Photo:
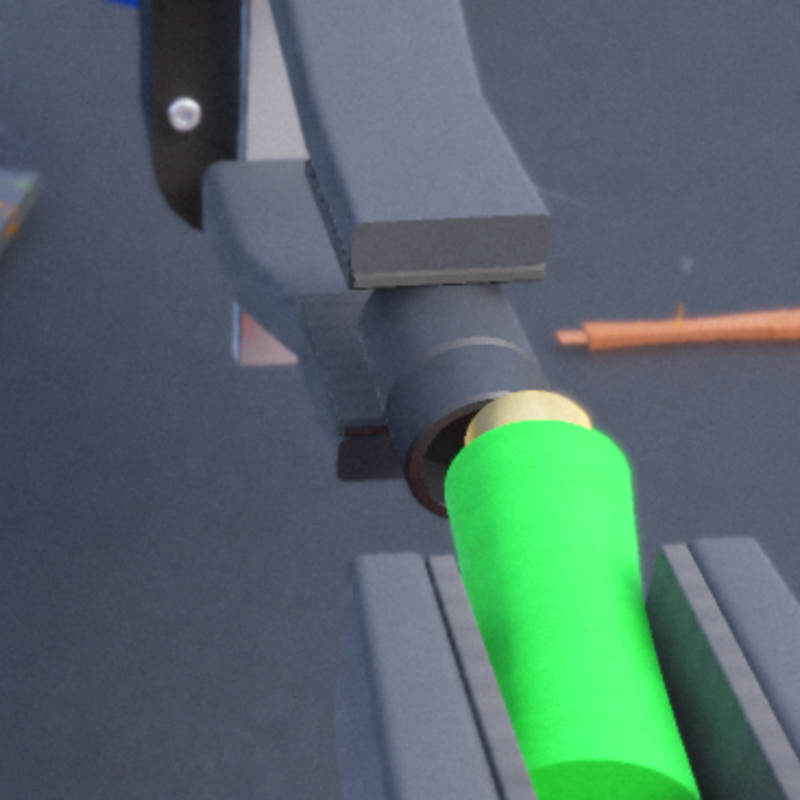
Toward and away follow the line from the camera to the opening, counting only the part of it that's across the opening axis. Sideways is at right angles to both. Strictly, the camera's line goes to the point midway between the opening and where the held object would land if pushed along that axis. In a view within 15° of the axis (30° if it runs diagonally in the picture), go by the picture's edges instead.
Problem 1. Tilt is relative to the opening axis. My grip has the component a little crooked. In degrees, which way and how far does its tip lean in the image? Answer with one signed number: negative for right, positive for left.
-9°
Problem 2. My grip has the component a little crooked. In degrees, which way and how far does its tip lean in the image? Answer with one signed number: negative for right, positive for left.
-9°
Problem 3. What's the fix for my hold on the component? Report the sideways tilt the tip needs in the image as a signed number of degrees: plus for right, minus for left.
-9°
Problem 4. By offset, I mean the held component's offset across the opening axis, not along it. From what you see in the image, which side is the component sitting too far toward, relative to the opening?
The right
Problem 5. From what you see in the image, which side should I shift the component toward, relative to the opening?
The left
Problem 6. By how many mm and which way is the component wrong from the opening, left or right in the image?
3.9 mm right
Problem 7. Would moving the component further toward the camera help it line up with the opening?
No
